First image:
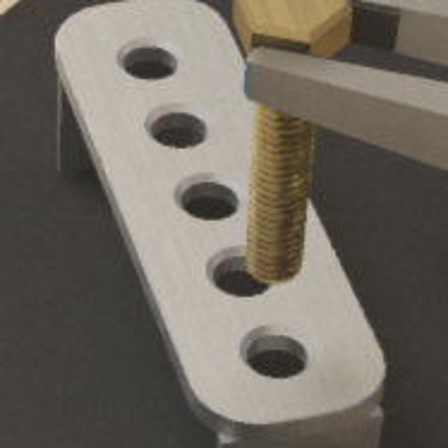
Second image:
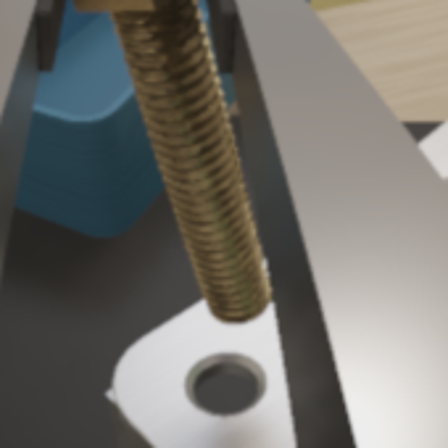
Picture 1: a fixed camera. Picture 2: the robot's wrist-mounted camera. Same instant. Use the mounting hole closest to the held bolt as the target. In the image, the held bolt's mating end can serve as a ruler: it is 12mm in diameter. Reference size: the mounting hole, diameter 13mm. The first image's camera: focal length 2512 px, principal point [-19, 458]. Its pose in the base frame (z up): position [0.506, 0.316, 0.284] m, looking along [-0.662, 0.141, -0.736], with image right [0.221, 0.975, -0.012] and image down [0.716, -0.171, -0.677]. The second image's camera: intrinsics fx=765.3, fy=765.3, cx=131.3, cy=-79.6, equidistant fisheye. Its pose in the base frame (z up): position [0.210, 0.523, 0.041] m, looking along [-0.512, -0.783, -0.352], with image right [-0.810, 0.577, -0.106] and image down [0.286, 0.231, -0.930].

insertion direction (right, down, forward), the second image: [0.11, 0.93, 0.35]
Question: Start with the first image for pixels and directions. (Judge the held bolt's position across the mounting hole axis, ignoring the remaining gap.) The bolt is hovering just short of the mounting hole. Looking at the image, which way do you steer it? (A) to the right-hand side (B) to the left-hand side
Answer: A
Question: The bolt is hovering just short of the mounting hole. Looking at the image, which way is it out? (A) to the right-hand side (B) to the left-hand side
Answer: B
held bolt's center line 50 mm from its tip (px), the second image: [176, 83]
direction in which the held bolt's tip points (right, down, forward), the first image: [0.05, 0.56, 0.83]
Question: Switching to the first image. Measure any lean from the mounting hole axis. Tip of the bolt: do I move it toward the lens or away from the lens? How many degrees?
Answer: Toward the lens, 9°
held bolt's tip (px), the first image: [273, 263]
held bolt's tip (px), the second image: [239, 301]
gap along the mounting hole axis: 20.9 mm
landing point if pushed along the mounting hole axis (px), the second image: [241, 367]
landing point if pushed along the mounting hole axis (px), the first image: [266, 336]
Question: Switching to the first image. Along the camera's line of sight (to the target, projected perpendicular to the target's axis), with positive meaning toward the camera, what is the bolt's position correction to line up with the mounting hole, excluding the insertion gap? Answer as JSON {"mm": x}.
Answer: {"mm": 4.1}
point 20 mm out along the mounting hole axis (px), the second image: [222, 321]
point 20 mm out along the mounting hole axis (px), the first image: [285, 281]
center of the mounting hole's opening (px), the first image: [277, 351]
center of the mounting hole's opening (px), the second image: [225, 383]
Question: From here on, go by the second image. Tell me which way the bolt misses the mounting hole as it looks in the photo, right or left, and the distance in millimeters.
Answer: Right, 3.1 millimeters
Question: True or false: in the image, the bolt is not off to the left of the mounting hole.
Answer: True
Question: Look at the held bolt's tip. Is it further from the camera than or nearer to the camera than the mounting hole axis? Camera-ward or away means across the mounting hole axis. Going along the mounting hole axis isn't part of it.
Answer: further
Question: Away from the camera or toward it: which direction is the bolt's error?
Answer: Away from the camera.
